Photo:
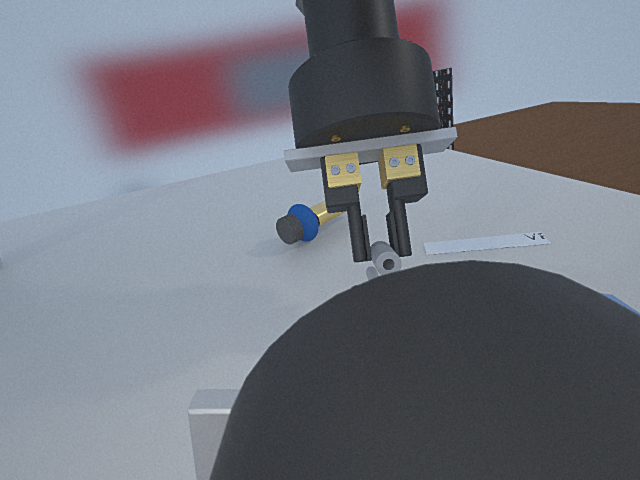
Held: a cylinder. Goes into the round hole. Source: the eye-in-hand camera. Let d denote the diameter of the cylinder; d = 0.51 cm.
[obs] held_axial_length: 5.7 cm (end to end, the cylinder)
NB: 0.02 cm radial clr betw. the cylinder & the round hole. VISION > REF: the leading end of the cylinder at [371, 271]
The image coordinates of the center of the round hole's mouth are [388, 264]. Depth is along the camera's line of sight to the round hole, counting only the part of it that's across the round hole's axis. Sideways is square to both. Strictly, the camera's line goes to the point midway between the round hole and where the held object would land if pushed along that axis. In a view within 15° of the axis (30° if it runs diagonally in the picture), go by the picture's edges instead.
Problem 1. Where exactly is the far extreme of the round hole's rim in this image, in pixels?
[391, 269]
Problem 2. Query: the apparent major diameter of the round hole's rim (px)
12
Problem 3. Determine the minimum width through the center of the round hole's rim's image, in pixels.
11
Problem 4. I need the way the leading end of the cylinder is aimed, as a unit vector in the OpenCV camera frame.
[0.06, -0.16, 0.99]
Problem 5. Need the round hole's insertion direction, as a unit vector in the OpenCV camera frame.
[0.02, -0.18, 0.98]
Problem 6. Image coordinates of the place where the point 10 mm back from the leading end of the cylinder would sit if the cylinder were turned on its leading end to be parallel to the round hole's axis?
[373, 277]
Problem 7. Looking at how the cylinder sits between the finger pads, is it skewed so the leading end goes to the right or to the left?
right
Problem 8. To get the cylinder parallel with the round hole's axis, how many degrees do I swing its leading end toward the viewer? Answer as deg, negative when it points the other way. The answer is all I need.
2.3
